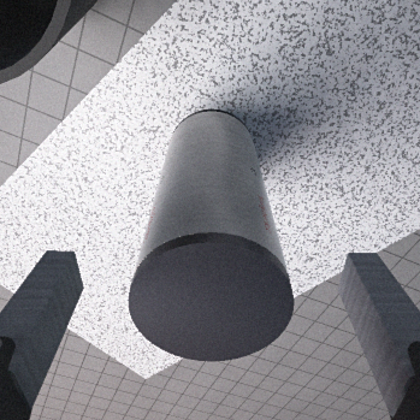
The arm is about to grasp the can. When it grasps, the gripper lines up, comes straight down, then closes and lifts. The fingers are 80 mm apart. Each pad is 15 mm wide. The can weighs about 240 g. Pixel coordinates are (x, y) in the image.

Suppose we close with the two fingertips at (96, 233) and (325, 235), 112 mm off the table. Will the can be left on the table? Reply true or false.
false
